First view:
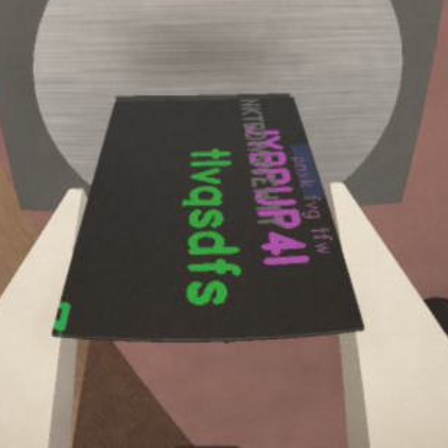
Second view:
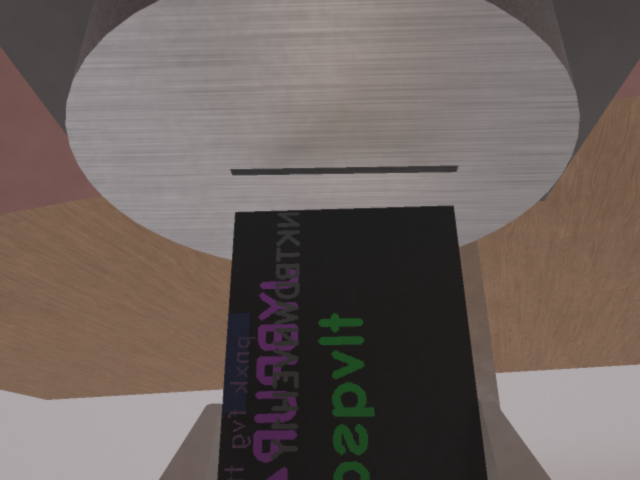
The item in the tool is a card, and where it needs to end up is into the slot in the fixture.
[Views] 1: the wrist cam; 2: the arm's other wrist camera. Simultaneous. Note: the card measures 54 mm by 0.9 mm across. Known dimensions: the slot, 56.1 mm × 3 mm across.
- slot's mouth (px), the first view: (203, 98)
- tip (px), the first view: (204, 100)
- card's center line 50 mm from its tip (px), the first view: (206, 209)
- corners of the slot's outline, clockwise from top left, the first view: (115, 95), (290, 92), (290, 100), (115, 103)
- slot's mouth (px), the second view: (343, 170)
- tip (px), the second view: (343, 209)
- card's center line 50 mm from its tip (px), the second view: (349, 420)
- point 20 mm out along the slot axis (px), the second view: (344, 243)
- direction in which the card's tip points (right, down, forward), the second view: [-0.01, -0.91, 0.41]
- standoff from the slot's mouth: 8.5 mm
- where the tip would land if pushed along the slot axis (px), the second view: (342, 179)
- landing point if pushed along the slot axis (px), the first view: (203, 87)
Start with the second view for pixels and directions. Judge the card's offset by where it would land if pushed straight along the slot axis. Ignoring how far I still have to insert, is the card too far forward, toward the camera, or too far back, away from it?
It's too far back.
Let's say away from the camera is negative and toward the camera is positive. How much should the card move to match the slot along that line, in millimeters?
+4.3 mm
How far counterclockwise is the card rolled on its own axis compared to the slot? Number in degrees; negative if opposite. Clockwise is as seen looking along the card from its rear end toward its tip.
1
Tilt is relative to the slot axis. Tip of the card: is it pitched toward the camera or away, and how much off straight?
Toward, 2°
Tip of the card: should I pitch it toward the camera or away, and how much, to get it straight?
Away, 2°
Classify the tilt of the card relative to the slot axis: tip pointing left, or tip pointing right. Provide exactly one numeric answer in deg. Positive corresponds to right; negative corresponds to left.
-1
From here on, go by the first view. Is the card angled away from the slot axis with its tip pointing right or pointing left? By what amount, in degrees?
right, 1 degree
